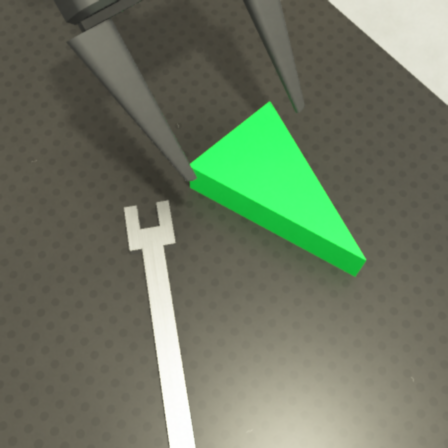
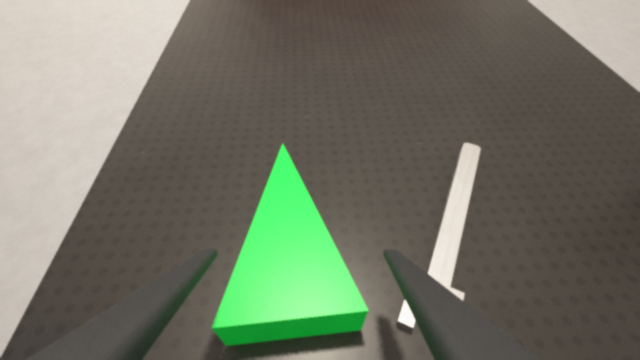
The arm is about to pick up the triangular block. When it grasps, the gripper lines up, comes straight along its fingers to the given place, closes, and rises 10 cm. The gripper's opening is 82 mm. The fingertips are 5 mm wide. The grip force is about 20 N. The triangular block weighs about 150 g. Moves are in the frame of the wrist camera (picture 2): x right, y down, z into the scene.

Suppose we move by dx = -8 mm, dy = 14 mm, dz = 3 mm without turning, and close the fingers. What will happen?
The fingers miss it, and close on air.
